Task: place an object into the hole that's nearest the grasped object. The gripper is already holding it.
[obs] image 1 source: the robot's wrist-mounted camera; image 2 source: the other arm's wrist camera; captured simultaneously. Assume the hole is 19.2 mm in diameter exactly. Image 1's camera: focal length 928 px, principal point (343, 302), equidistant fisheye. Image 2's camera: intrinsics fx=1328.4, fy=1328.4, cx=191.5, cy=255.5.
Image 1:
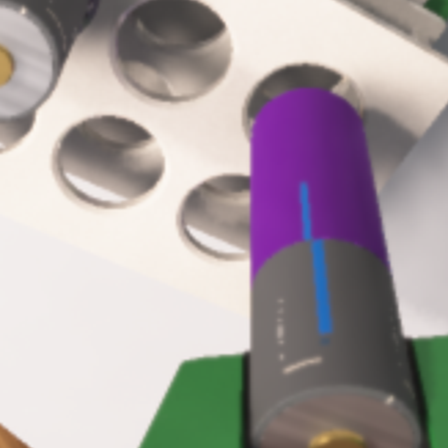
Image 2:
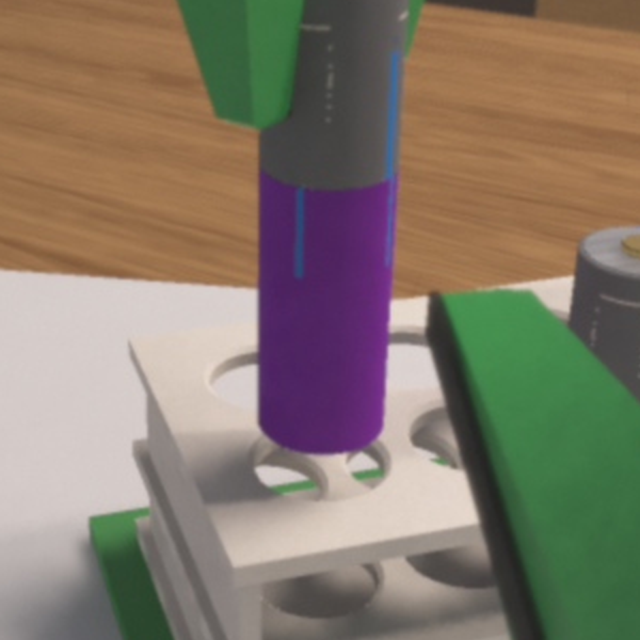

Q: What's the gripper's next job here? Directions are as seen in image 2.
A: It's lined up and straight, so push it straight in.
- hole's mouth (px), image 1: (304, 117)
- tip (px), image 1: (307, 137)
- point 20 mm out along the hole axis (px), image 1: (309, 182)
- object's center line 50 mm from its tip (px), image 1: (327, 351)
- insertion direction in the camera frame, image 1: [-0.07, -0.65, 0.76]
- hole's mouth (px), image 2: (319, 458)
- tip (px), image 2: (320, 421)
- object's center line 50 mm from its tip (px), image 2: (330, 89)
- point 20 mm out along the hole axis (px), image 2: (323, 339)
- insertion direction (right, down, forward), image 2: [0.01, 0.90, 0.43]
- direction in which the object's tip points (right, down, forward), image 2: [0.01, 0.90, 0.43]
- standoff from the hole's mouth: 6.5 mm
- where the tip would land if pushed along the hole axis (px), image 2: (318, 459)
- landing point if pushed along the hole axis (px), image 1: (306, 117)
